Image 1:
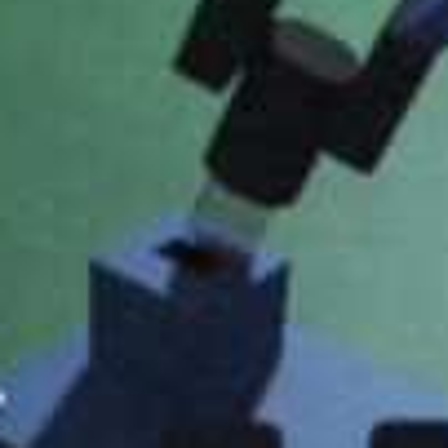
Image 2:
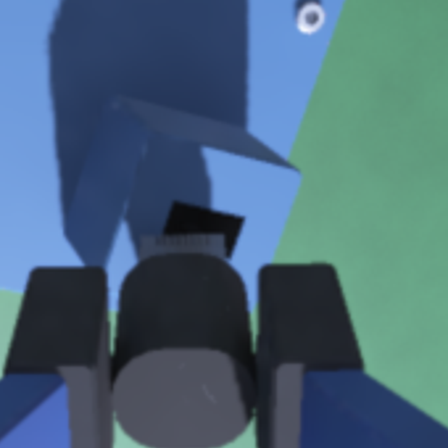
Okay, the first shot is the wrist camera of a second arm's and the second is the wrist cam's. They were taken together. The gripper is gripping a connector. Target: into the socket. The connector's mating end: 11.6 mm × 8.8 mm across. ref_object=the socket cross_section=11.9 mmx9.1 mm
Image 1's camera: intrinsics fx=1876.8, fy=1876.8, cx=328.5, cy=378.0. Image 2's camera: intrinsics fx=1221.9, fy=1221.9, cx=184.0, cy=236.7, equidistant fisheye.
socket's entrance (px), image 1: [191, 257]
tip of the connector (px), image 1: [218, 244]
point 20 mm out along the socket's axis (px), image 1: [196, 152]
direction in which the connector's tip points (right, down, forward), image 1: [-0.39, 0.68, 0.62]
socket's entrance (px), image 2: [202, 230]
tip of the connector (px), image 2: [182, 256]
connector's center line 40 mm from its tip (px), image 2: [184, 393]
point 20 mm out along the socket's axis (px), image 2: [256, 285]
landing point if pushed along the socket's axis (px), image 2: [177, 250]
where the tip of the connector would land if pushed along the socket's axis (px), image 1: [217, 254]
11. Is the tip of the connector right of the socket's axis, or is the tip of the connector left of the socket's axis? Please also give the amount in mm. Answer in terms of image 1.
right, 4.4 mm
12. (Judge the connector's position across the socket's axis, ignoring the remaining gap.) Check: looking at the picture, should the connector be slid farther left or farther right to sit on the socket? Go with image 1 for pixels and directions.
Farther left
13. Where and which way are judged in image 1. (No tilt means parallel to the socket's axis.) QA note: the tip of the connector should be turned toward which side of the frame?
Right
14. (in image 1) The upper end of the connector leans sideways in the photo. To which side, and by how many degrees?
Right, 18°
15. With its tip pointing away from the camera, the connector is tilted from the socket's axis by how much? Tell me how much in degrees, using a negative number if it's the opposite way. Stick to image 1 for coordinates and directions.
7
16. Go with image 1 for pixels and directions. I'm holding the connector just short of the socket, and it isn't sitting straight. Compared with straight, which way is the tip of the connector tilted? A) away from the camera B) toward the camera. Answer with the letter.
A
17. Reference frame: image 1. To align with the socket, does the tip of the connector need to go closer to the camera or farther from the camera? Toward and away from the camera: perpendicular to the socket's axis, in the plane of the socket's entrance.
closer
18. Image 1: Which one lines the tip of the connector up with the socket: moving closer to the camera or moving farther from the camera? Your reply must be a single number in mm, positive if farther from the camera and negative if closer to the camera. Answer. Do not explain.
-1.3
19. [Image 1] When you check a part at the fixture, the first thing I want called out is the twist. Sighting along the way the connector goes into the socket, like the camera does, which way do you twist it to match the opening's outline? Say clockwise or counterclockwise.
clockwise
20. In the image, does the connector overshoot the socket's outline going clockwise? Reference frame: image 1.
No.
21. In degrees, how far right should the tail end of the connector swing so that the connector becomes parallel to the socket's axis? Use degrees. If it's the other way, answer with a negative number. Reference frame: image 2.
19
